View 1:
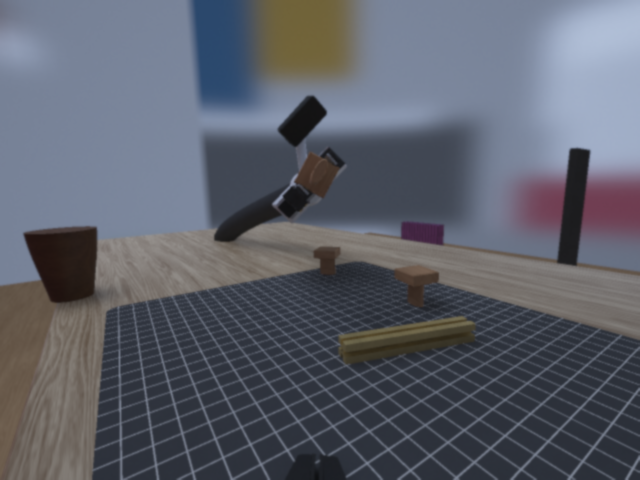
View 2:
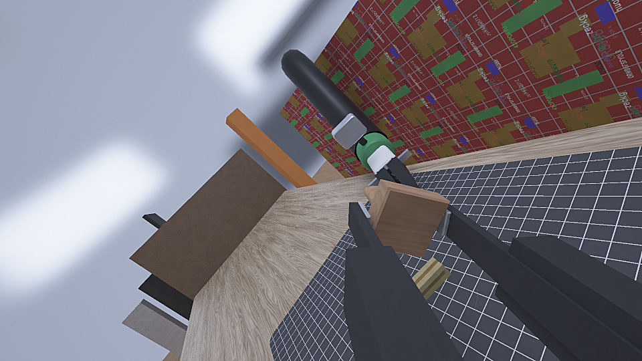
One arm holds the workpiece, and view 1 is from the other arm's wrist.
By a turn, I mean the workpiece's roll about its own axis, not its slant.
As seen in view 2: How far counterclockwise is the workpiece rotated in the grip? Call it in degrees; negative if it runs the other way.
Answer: -15.6
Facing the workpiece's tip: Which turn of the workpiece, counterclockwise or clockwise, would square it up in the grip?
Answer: clockwise
